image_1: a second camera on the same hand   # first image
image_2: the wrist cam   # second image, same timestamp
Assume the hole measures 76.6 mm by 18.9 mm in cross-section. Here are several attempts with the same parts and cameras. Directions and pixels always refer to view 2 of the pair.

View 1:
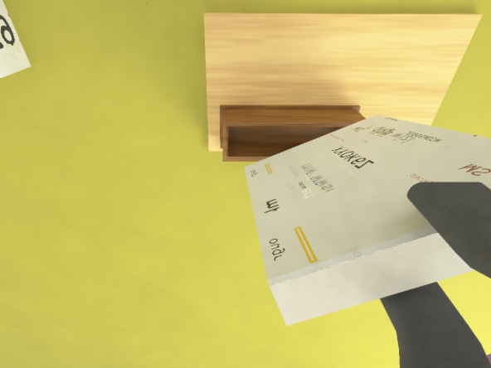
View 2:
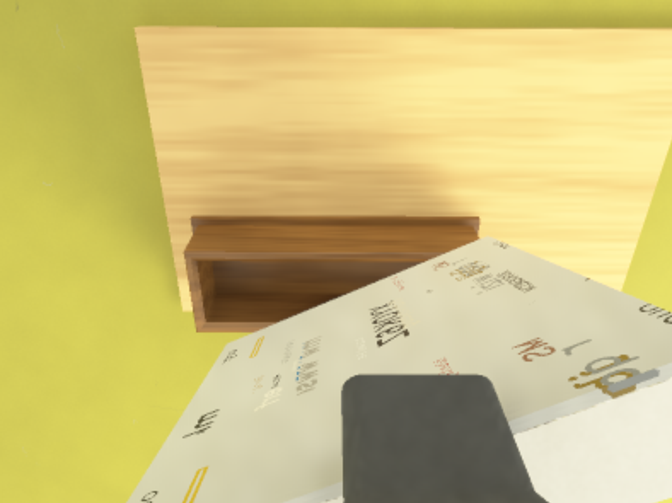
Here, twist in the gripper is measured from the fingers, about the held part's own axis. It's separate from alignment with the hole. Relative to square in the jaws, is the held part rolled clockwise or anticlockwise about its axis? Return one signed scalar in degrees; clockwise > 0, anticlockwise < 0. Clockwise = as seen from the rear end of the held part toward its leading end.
-23
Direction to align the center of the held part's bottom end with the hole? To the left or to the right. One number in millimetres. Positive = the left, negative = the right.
+7
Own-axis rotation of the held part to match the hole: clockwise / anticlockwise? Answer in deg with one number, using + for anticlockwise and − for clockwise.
-23
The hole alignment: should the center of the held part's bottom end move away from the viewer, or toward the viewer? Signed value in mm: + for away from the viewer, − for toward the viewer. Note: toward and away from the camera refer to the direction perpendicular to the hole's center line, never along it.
-1
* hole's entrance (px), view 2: (335, 295)
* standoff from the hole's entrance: 13 mm

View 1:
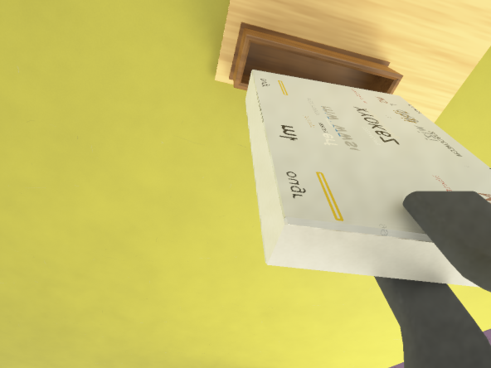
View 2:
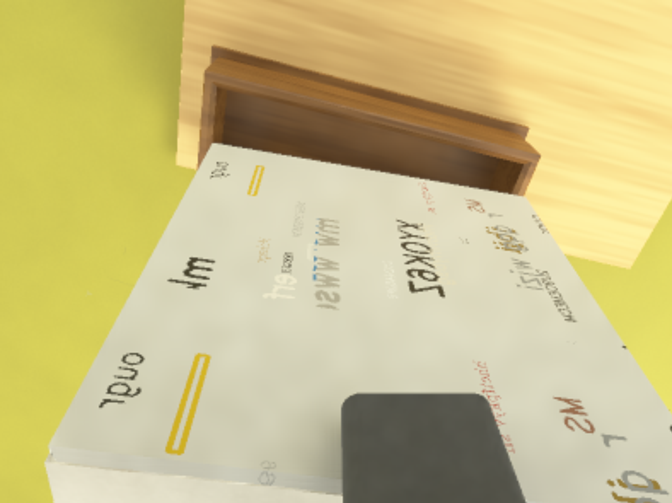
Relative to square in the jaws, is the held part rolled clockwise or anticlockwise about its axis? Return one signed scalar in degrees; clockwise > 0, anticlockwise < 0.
+9
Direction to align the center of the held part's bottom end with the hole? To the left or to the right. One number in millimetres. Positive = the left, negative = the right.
-1
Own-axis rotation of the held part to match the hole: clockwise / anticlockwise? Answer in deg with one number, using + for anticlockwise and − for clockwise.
-3
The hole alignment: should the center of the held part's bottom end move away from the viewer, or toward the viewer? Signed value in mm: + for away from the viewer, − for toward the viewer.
-4
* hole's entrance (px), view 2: (366, 168)
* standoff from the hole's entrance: 11 mm

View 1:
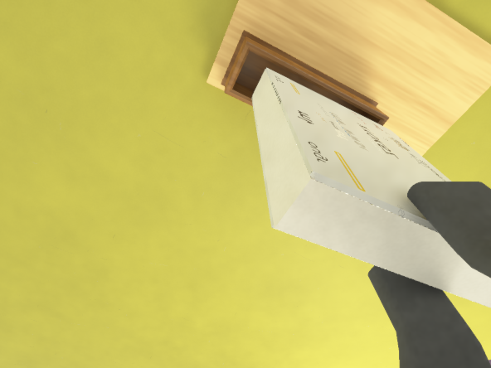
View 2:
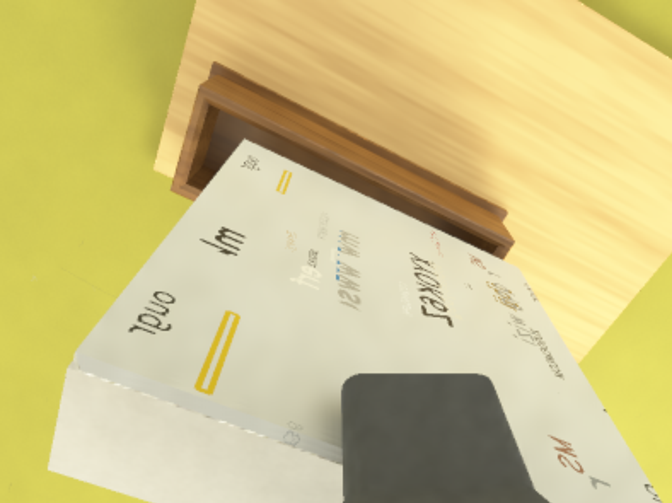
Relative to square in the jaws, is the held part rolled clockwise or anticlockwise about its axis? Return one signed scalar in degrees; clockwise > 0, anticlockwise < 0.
+24
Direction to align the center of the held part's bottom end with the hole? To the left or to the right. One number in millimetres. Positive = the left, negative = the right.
+7
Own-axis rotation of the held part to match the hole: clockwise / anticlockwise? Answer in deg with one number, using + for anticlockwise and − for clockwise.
-1
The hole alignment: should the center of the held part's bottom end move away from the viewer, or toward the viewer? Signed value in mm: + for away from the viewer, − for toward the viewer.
-4
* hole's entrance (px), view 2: (345, 217)
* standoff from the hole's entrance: 1 mm

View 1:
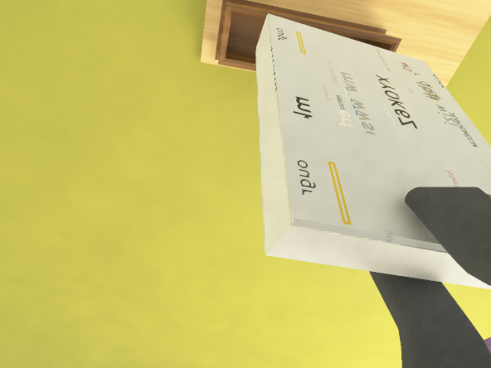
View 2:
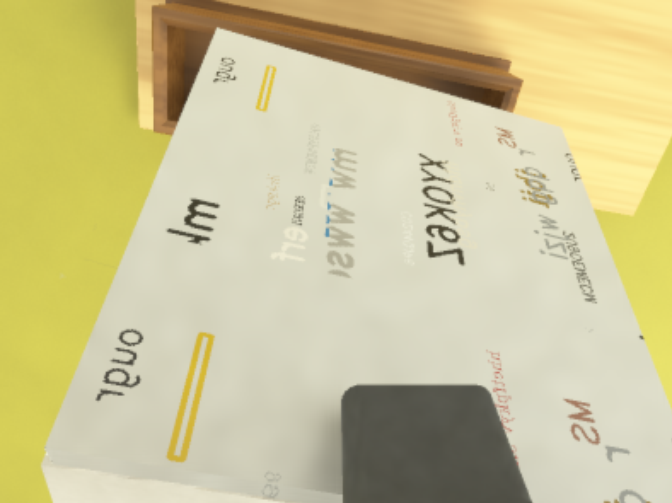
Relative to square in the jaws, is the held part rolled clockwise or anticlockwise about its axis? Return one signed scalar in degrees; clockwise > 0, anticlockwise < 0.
+14
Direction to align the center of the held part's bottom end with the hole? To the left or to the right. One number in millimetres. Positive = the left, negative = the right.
+11
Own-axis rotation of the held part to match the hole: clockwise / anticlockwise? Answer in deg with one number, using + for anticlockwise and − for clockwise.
+5
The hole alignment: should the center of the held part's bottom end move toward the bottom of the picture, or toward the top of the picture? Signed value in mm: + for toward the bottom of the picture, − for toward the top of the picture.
+1
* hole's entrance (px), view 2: (334, 107)
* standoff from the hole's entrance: 12 mm
